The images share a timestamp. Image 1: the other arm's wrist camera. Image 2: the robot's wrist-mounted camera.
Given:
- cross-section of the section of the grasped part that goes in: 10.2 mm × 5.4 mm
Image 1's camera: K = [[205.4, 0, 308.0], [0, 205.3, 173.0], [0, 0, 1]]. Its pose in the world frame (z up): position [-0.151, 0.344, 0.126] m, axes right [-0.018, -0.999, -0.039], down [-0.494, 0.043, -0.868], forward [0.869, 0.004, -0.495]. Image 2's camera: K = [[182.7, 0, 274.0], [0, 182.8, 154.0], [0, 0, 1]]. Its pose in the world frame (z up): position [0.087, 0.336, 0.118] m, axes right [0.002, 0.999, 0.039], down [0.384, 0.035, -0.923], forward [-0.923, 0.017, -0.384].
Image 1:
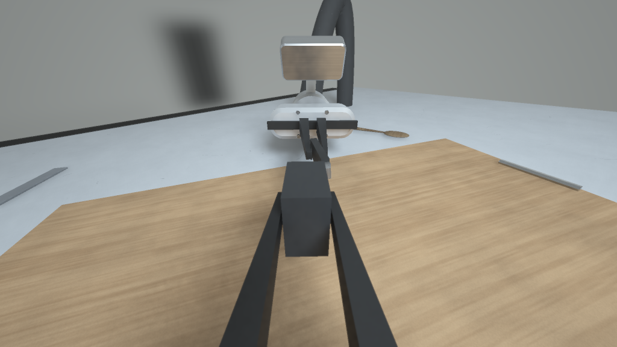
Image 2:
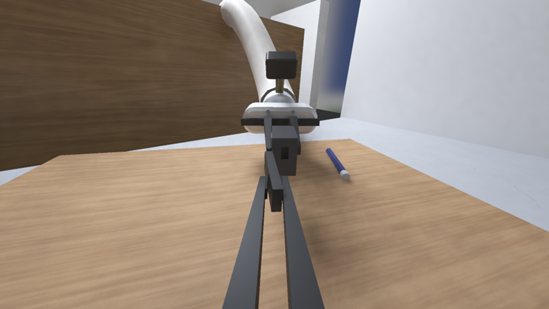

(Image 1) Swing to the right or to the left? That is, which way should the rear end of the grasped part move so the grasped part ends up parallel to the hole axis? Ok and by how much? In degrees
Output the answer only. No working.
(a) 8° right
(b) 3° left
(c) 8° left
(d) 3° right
a
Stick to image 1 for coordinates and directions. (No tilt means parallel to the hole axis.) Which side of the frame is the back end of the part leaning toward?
Left
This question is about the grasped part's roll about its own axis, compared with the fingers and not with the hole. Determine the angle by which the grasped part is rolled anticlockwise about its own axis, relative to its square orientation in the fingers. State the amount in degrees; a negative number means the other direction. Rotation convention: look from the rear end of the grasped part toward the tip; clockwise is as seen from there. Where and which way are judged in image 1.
-3
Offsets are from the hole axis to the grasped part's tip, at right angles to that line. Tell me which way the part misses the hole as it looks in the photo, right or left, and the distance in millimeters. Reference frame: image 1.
Right, 13.7 millimeters
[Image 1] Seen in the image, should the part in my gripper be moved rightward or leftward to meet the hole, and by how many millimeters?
Leftward, 13.7 mm
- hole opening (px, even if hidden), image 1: [305, 181]
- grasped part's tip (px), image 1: [327, 173]
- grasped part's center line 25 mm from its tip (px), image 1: [319, 158]
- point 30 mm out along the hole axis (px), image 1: [305, 160]
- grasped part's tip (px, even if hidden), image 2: [267, 156]
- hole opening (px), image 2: [284, 153]
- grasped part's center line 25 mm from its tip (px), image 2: [271, 173]
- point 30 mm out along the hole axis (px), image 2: [287, 172]
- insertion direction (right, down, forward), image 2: [0.00, -0.41, 0.91]
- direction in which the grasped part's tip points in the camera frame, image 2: [-0.13, -0.43, 0.89]
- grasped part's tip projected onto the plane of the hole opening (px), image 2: [267, 152]
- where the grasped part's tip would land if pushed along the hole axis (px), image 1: [329, 179]
